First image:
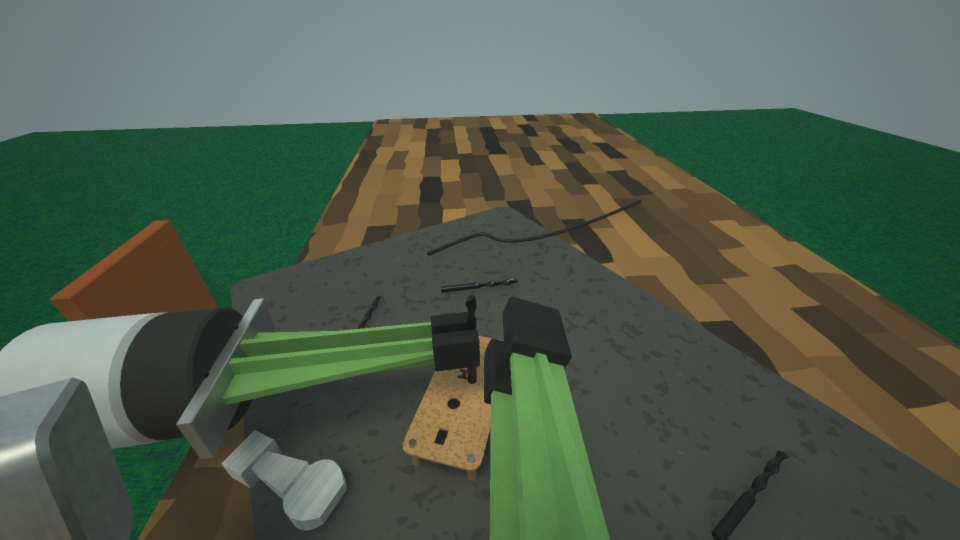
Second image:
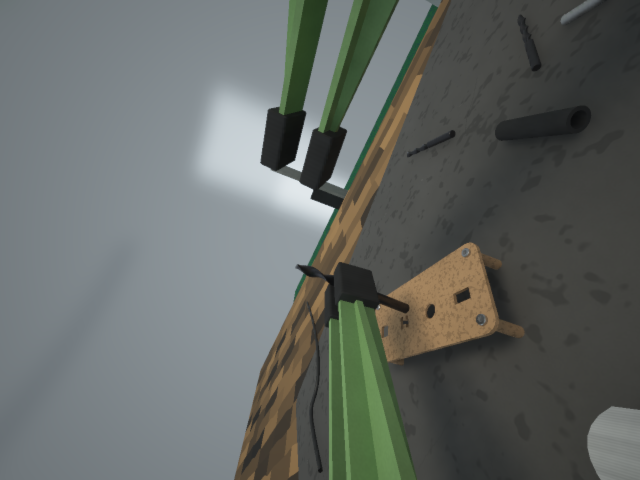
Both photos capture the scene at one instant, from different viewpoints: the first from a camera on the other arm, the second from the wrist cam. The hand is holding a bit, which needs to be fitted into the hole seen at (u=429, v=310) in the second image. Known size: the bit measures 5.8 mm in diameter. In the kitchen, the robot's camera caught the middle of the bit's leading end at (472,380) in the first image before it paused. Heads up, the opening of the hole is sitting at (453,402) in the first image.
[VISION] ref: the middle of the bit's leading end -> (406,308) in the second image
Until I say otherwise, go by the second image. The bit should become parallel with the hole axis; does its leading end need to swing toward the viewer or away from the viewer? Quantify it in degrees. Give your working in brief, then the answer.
If it were straight, the bit would be seen about 58° from end-on
It's seen about 55° from end-on
Its tail end leans 58 - 55 = 3° toward the viewer, so its leading end points away from the viewer
Answer: toward, 3 degrees
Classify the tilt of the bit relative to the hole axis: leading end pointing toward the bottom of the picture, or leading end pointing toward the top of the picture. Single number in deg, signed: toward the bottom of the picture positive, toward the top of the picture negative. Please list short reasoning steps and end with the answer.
Leading end at (406,308)
50 mm back along its center line: (331,279)
If it were straight, that would be at (328,283)
The difference has a component of 4.8 px toward the top of the picture
At about 1.83 px/mm, that's 4.8 / 1.83 = 2.6 mm
Its tail end leans asin(2.6 / 50) = 3° that way, so its leading end points toward the bottom of the picture
Answer: 3
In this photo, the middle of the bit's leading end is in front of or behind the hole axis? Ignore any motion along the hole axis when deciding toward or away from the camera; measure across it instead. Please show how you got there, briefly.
The second image: leading end at (406,308), hole at (429,310)
The first image: leading end at (472,380), hole at (453,402)
Let g be the gap along the axis, d the offset away from the second image's camera, and s the offset downward in the second image
s ≈ 2.9 mm
In the second image it looks 11.7 mm out along the axis: 0.8 g + 0.6 d - 0.01 s = 11.7
In the first image it looks 12.5 mm across the axis (right is positive): 0.78 d - 0.63 s = 12.5
Solving: g = 0.9 mm, d = 18.4 mm
Answer: behind
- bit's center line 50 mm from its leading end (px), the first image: (471,325)
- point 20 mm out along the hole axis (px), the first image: (452,381)
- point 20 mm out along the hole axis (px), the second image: (395,299)
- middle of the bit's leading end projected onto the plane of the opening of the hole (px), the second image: (408,309)
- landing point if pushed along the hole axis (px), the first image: (472,381)
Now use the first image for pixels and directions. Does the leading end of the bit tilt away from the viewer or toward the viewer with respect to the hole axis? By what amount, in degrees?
away, 4 degrees
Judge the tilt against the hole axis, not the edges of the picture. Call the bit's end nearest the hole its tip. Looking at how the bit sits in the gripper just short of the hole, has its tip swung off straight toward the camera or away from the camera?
Its tip has swung 4° away from the camera.
